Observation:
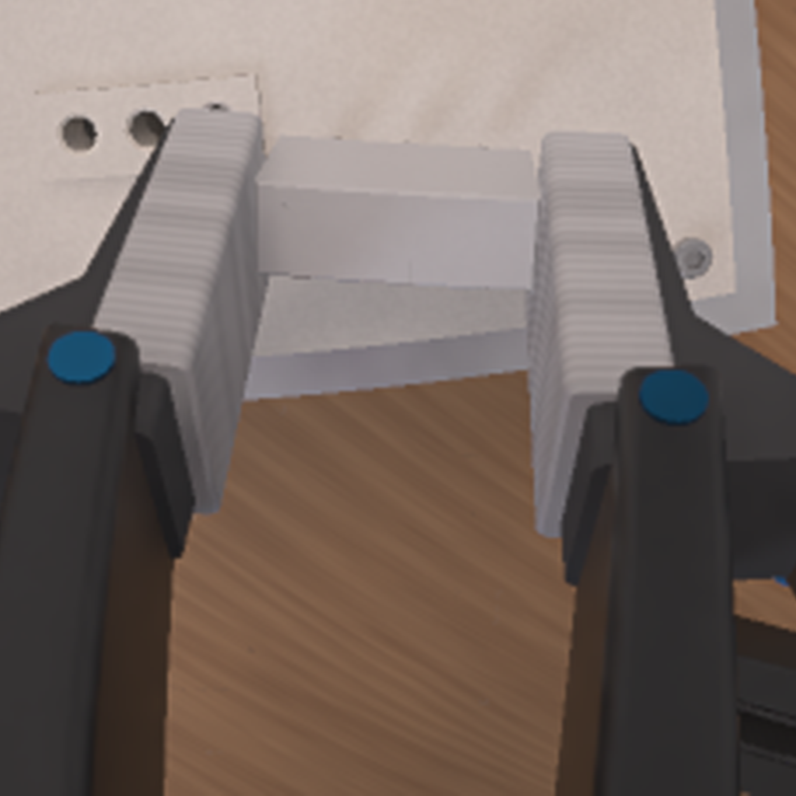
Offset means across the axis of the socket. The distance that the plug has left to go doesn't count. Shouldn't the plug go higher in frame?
Yes
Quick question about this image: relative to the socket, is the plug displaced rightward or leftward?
It's displaced rightward.
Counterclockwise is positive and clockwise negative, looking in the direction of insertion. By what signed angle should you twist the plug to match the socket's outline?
+9°
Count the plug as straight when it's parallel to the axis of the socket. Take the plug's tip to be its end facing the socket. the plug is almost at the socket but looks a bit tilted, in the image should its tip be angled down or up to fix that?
its tip should be angled down.
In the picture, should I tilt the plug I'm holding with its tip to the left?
Yes
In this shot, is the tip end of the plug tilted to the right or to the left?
It's tilted to the right.
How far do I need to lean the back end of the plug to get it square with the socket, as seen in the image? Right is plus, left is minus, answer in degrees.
5°
